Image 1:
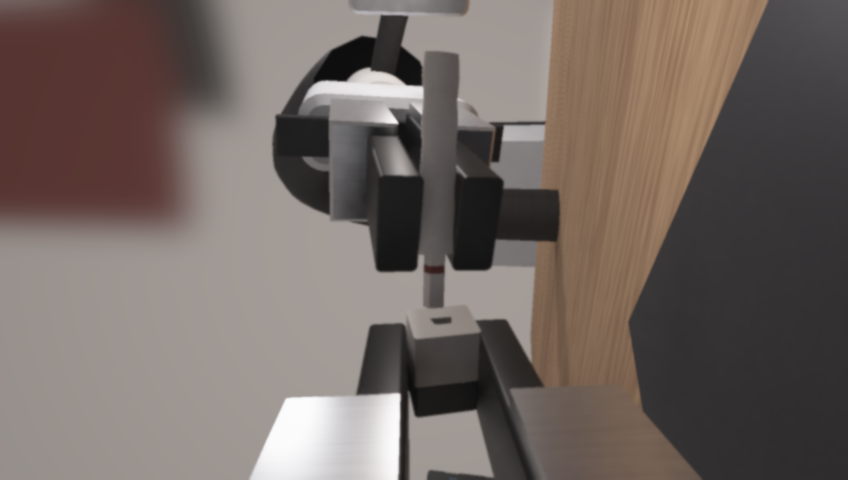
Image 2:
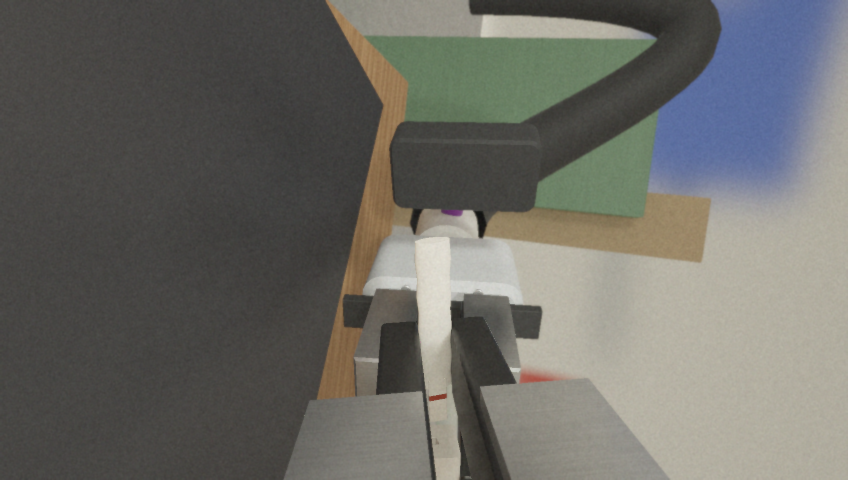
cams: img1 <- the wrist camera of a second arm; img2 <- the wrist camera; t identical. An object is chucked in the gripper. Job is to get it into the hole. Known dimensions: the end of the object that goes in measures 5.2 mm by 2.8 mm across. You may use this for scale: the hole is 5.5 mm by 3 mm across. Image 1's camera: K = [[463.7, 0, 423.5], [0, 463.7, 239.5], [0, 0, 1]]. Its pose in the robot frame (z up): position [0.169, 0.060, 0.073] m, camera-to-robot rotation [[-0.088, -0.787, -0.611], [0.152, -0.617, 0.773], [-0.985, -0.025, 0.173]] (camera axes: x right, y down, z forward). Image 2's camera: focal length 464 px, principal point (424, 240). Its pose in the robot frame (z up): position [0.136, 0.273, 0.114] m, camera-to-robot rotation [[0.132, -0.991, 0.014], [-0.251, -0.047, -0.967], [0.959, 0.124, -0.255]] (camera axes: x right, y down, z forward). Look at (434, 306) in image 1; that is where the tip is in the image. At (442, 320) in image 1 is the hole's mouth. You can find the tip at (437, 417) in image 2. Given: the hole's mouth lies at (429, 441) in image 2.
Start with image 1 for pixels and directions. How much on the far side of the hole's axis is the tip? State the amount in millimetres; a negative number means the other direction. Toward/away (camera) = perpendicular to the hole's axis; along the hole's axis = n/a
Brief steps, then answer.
Image 1: tip at (434, 306), hole at (442, 320)
Image 2: tip at (437, 417), hole at (429, 441)
Let g be the gap along the axis, d the offset away from image 1's camera, and s the offset to the right in image 1
s ≈ -1.9 mm
In image 1 it looks 3.3 mm out along the axis: 0.86 g + 0.51 d = 3.3
In image 2 it looks 6.4 mm out along the axis: 0.78 g - 0.63 d + 0.08 s = 6.4
Solving: g = 5.8 mm, d = -3.3 mm
=> -3.3
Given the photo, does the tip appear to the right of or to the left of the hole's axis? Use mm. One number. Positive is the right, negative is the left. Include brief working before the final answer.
Tip at (434, 306), hole at (442, 320)
Gap along the axis ≈ 5.8 mm
Pushed straight in, it lands at (434, 327)
Its miss has a component of 7.8 px to the left
Scale that way ≈ 3.99 px/mm
Offset = 7.8 / 3.99 = 2.0 mm
=> -2.0
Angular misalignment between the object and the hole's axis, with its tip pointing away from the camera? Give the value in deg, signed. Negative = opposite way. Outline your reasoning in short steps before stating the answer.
If it were straight, the object would be seen about 61° from end-on
It's seen about 73° from end-on
Its back end leans 73 - 61 = 12° further from the camera, so its tip points nearer to the camera
=> -12
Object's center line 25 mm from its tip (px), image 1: (437, 203)
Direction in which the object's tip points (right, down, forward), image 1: [-0.03, 0.99, 0.15]
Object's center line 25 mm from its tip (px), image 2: (435, 351)
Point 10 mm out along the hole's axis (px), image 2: (429, 411)
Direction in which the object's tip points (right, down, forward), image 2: [0.04, 0.89, 0.46]
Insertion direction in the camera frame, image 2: [-0.01, 0.96, 0.27]
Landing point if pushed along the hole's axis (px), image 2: (437, 434)
